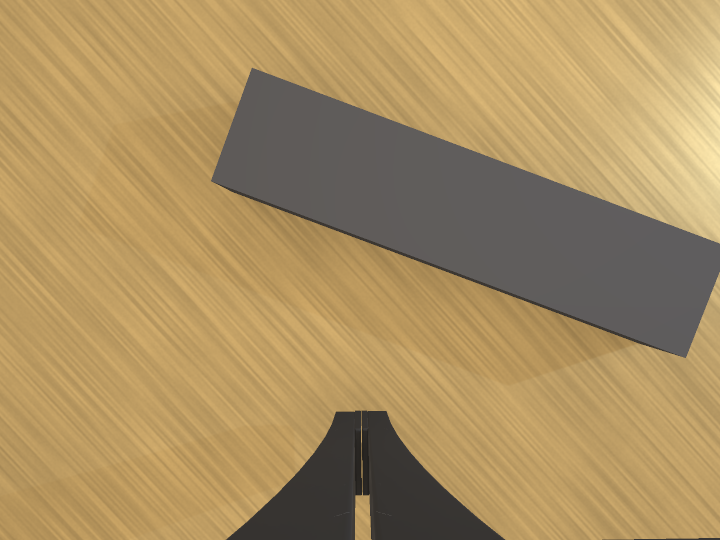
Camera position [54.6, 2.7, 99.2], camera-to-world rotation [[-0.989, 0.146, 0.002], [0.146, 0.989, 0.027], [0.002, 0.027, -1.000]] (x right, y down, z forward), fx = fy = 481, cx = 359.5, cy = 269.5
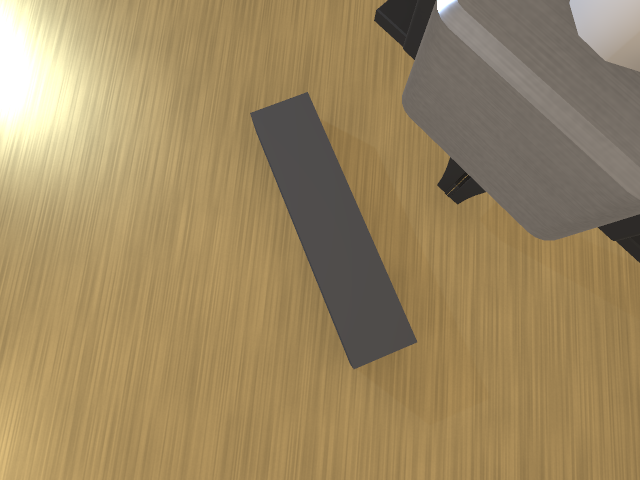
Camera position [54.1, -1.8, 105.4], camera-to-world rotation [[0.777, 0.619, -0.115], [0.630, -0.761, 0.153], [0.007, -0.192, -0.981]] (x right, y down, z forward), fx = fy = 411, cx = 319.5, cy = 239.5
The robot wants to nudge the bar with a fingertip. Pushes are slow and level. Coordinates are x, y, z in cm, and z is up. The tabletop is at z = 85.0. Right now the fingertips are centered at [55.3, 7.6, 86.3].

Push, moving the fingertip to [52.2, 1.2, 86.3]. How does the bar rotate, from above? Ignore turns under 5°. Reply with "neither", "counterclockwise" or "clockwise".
clockwise
